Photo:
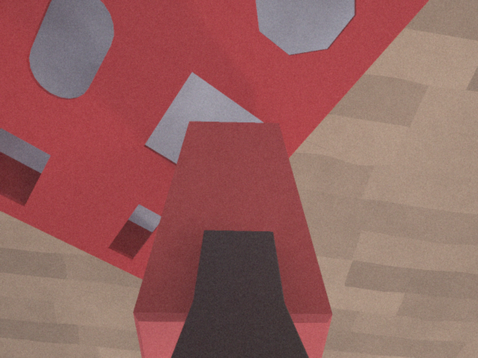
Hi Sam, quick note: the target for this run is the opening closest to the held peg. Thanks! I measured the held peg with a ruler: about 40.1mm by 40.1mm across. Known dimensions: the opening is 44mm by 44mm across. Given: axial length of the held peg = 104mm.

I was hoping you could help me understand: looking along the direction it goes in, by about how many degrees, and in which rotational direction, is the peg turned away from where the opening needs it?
34.6° counterclockwise
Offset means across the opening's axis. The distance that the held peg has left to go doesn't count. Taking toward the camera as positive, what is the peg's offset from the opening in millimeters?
-7.7 mm
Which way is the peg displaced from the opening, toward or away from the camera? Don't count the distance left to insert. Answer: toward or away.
away
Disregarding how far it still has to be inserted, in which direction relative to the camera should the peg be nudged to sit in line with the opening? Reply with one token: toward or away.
toward
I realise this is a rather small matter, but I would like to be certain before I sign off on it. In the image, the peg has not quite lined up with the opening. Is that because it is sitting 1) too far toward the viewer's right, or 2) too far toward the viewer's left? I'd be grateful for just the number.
1
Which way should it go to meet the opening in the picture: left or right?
Left
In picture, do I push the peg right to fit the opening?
No
